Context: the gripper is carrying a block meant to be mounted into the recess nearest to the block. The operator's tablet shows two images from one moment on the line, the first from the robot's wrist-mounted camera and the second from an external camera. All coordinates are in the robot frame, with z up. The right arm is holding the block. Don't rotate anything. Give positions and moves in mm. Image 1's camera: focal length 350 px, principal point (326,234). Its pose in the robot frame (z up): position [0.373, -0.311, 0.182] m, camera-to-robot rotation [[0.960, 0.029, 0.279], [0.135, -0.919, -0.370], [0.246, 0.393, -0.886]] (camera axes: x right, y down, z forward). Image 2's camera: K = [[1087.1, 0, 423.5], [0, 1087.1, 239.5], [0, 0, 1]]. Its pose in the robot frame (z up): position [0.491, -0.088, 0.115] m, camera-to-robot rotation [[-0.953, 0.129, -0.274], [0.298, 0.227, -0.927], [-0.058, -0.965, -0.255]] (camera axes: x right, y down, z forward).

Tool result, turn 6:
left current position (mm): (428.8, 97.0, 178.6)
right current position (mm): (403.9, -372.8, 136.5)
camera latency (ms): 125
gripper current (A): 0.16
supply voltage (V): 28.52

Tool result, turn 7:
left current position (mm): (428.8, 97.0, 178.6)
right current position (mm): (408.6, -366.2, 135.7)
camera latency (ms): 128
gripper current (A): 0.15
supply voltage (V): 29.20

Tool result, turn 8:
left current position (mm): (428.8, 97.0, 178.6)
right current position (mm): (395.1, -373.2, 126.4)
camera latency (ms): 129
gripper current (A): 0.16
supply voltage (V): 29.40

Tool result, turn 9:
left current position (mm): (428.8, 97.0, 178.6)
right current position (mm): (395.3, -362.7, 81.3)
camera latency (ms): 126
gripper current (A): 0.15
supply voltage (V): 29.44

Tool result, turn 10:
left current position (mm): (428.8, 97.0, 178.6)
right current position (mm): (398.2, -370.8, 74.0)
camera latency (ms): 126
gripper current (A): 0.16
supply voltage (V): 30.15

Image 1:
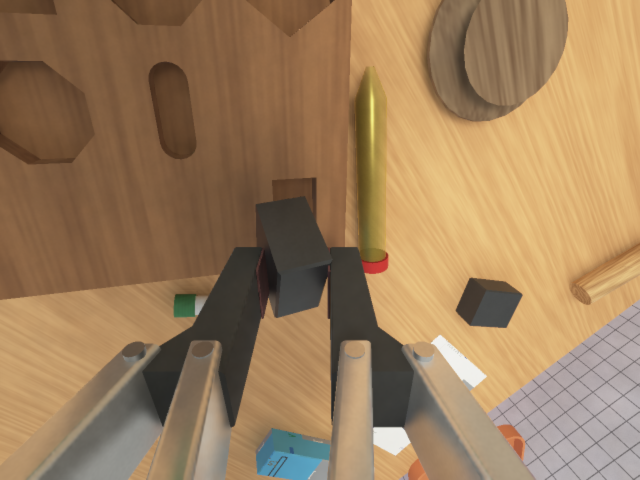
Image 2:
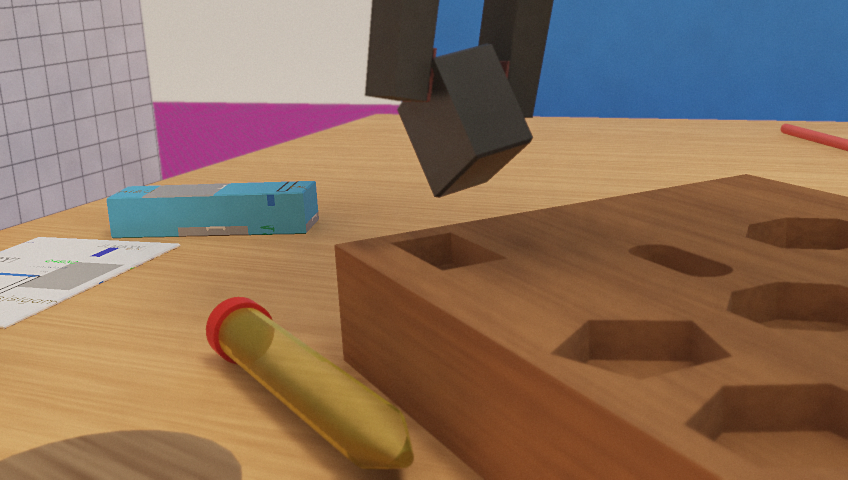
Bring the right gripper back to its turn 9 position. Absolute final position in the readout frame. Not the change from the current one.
(395.3, -362.7, 81.3)
